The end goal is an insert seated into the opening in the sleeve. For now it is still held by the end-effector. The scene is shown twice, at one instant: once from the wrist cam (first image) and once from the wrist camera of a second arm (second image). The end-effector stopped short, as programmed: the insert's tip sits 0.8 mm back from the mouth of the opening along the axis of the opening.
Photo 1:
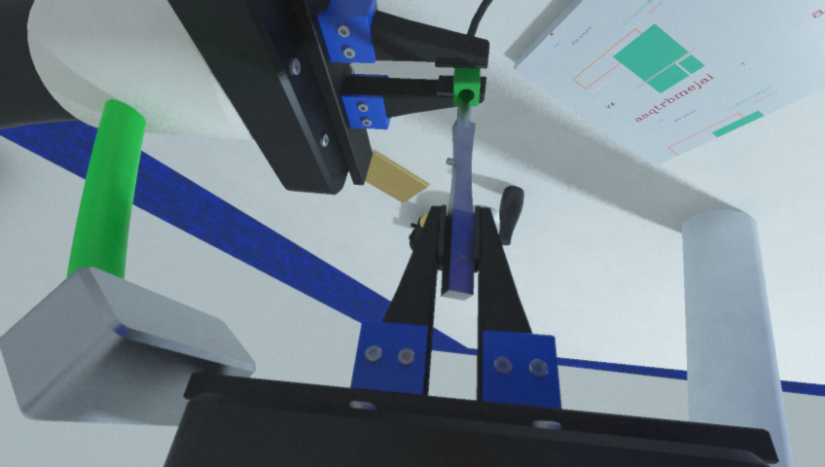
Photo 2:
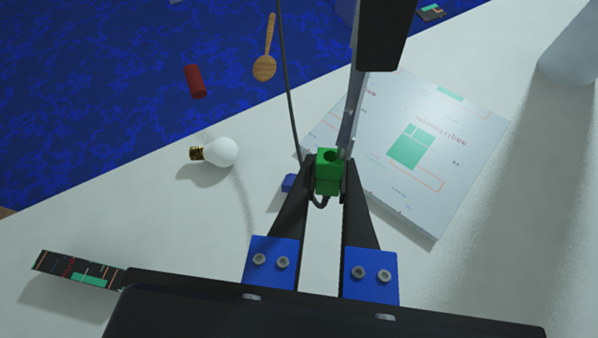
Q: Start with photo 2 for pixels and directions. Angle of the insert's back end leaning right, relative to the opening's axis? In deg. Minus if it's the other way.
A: +3
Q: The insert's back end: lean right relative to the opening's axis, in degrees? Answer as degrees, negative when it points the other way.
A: +3
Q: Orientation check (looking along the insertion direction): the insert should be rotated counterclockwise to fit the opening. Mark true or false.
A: True
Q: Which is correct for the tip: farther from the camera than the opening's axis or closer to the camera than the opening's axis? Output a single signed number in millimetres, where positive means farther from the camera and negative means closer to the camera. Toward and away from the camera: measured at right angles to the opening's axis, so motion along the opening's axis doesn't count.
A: -0.3
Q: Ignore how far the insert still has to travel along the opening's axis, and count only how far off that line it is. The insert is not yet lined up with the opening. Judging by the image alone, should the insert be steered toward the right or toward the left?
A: Toward the left
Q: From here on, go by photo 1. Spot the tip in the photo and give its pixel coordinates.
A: (464, 107)
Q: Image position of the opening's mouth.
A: (466, 95)
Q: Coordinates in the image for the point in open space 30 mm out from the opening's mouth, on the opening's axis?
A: (463, 162)
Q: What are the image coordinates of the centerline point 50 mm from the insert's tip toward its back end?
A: (459, 230)
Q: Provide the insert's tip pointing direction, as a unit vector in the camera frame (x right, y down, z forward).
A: [0.10, -0.89, 0.44]
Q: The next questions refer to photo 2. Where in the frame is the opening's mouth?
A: (330, 155)
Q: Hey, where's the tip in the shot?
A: (342, 156)
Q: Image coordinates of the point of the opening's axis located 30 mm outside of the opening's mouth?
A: (336, 92)
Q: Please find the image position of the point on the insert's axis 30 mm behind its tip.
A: (356, 92)
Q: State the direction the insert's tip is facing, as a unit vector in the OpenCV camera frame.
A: [-0.01, 0.60, 0.80]
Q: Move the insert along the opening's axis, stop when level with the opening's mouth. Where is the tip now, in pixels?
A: (341, 157)
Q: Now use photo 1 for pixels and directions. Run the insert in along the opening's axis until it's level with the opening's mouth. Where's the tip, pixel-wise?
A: (464, 105)
